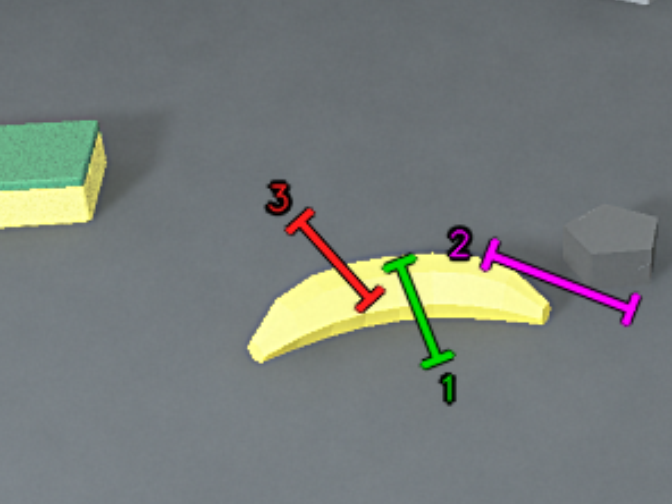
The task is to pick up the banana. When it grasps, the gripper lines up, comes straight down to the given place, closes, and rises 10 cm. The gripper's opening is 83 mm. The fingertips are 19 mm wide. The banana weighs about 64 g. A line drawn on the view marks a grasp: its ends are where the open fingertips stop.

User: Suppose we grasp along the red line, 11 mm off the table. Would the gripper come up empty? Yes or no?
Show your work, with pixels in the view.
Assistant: Open fingertips: [299, 221] and [369, 299]
Way in: a finger hits the banana at [390, 272].
Answer: Yes
